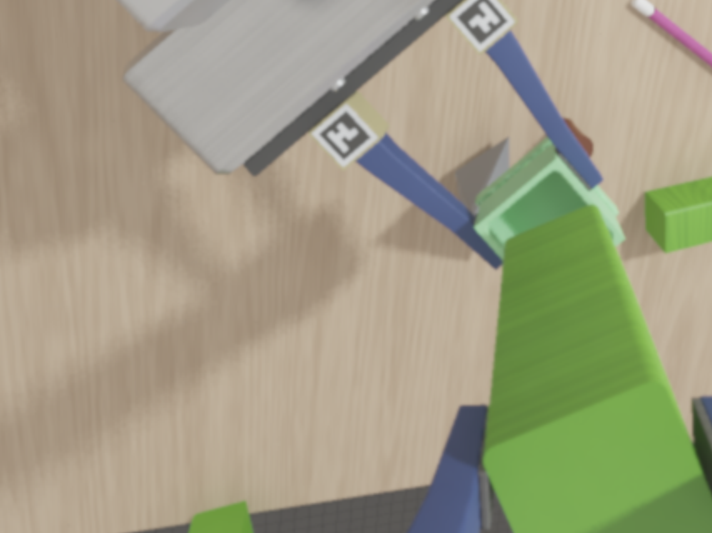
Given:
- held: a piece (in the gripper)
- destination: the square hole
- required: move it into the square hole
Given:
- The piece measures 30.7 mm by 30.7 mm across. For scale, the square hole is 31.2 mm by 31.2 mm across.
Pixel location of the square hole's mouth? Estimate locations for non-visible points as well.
(549, 233)

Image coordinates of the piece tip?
(568, 267)

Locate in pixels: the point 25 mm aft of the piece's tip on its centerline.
(575, 306)

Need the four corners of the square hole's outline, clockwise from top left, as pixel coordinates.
(484, 228), (555, 168), (615, 238), (544, 297)

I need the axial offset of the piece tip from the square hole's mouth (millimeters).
22 mm

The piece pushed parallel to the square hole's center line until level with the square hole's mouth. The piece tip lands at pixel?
(564, 240)

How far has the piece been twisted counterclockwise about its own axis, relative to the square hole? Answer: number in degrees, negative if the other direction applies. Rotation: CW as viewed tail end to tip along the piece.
-18

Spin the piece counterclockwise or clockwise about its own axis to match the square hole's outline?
counterclockwise

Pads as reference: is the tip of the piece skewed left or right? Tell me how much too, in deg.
left, 1°

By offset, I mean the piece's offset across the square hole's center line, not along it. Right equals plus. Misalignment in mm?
4 mm

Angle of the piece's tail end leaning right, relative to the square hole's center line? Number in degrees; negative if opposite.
0

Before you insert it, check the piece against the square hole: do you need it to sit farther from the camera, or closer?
Closer

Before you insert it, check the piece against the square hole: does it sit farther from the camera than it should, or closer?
Farther

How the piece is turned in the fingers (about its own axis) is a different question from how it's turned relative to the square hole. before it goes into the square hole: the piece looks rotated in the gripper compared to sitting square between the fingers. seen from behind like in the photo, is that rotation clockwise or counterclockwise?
counterclockwise
